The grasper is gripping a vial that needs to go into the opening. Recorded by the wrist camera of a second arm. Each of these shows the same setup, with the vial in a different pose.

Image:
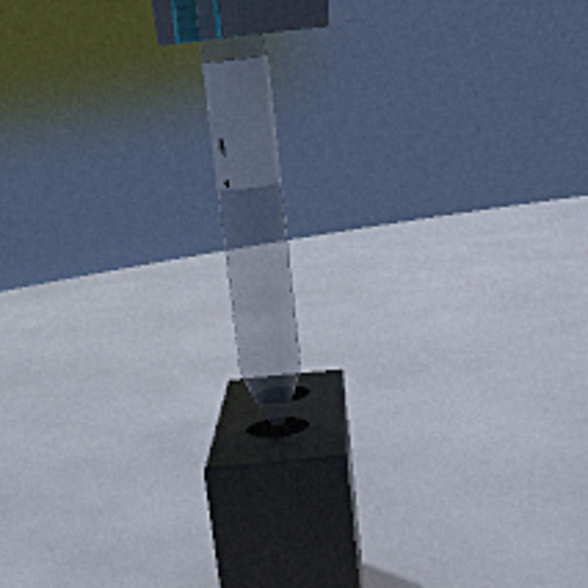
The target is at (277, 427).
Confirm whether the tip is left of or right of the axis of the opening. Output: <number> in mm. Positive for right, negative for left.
0

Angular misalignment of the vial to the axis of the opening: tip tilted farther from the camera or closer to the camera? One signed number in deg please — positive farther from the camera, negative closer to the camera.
0
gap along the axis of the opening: 1 mm

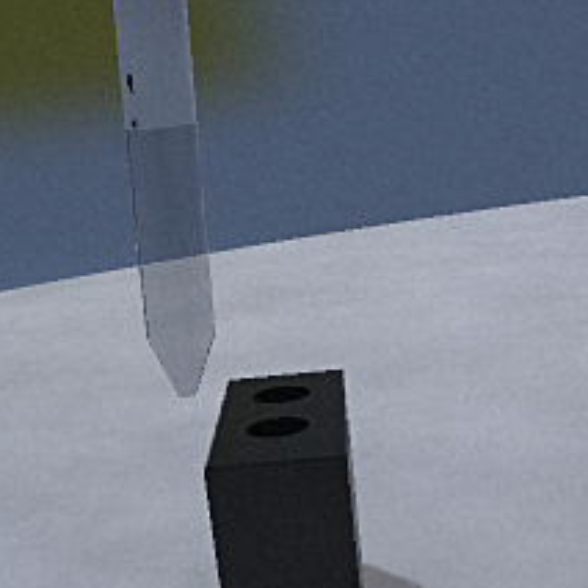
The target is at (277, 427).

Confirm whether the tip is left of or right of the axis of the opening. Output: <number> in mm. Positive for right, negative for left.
-16

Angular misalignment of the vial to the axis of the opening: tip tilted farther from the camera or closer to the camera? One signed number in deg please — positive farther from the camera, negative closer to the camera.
0
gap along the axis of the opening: 16 mm

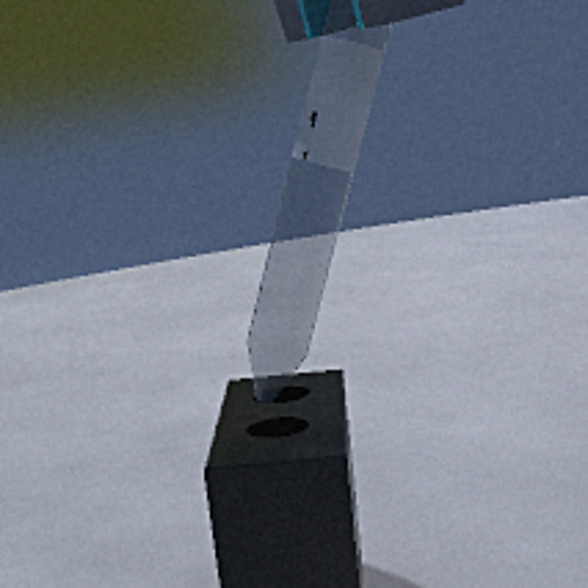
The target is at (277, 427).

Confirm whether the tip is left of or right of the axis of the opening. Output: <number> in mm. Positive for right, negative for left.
-2

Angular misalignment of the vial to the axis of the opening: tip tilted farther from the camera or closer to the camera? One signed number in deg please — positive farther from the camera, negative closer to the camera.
-3
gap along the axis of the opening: 6 mm

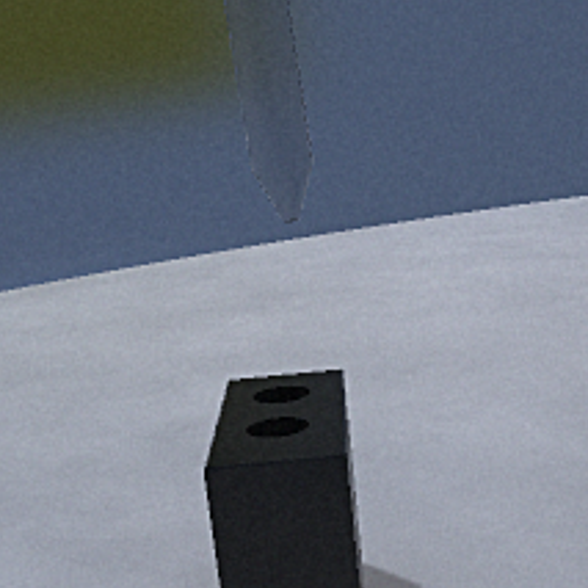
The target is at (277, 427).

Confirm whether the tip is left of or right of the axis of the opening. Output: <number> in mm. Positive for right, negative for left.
7

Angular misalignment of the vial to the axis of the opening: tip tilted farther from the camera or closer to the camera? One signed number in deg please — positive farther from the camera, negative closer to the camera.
0
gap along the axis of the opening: 41 mm

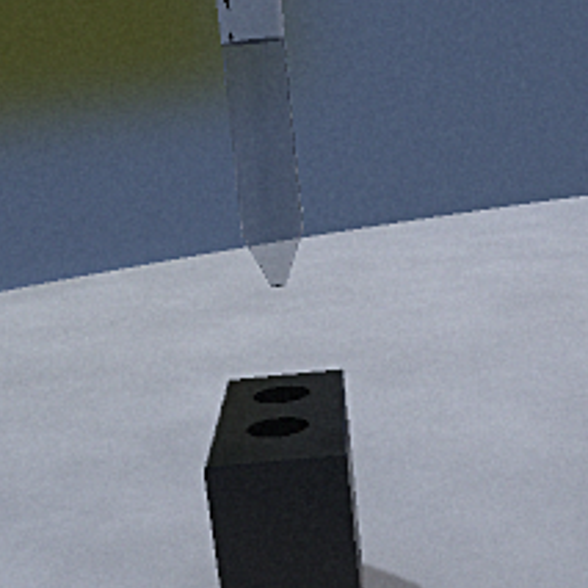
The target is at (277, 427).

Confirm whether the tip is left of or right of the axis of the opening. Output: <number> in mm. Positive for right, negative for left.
3

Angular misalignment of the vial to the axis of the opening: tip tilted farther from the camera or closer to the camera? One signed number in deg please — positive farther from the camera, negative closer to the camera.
-5
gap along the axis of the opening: 29 mm

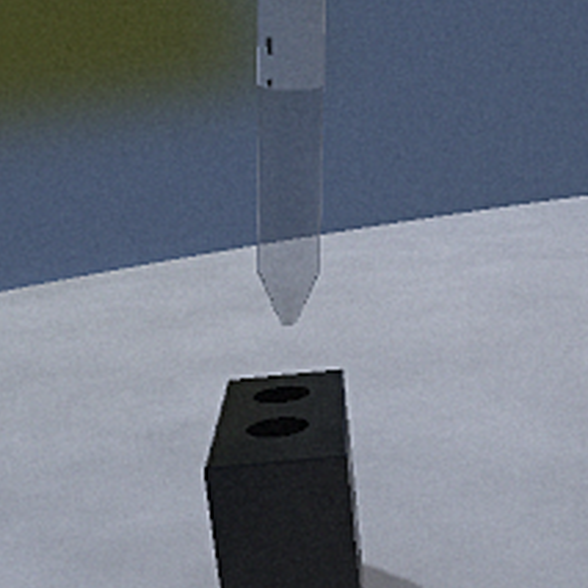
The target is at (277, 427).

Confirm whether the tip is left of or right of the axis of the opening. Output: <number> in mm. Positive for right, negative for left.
5

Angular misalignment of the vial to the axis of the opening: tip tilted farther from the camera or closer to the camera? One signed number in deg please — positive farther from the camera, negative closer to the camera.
9
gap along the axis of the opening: 21 mm

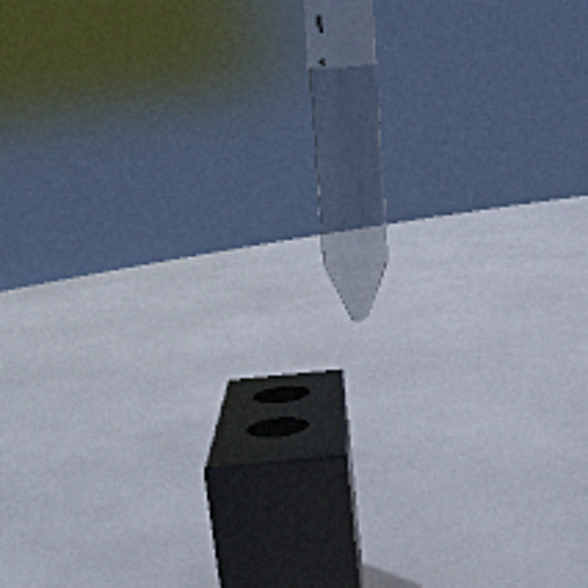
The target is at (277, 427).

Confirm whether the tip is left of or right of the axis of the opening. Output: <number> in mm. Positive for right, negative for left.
18

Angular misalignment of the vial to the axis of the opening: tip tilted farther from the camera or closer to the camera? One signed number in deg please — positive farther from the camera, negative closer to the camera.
2
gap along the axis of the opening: 22 mm

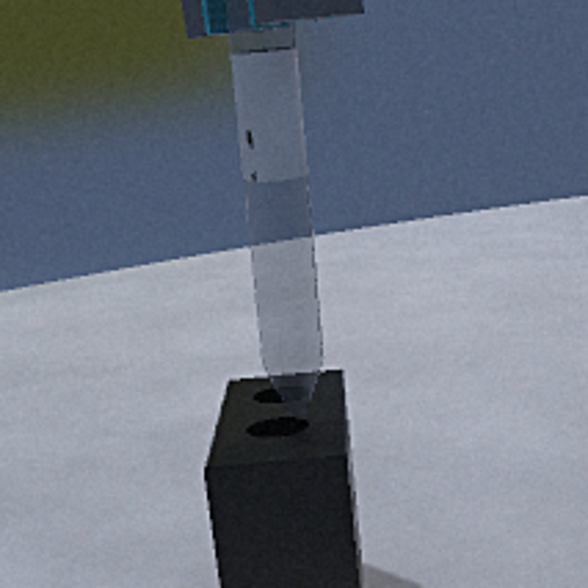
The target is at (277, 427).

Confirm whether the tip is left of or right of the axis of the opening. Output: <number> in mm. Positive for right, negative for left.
4

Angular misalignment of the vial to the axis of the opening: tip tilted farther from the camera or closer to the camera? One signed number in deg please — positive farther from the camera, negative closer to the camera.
2
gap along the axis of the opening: 2 mm
